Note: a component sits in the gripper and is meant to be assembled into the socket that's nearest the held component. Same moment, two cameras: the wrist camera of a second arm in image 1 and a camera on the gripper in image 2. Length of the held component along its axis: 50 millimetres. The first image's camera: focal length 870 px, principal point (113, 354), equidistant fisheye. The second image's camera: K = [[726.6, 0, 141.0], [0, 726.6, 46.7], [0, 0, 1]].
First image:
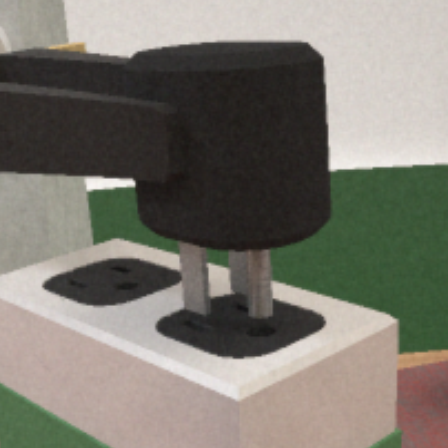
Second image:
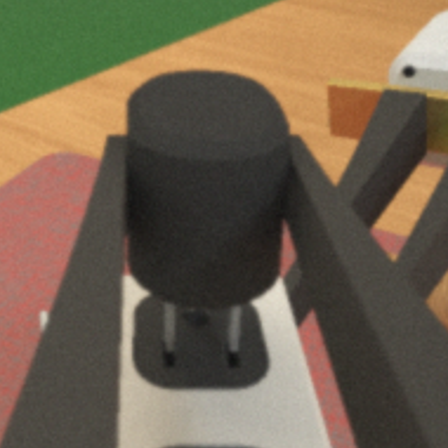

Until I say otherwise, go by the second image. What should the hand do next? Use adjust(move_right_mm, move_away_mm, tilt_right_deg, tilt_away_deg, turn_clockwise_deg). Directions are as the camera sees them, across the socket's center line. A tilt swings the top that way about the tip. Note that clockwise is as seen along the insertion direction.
adjust(0.0, -0.1, 0, 0, 0)
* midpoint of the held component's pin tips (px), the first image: (239, 309)
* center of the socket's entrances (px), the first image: (239, 322)
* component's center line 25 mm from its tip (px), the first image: (230, 183)
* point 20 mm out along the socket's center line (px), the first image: (233, 224)
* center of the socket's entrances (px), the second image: (198, 335)
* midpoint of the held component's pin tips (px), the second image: (198, 323)
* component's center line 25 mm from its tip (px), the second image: (202, 219)
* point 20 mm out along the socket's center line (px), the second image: (201, 253)
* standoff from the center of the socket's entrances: 3 mm
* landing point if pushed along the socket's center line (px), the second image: (198, 335)
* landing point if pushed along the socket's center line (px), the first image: (240, 322)
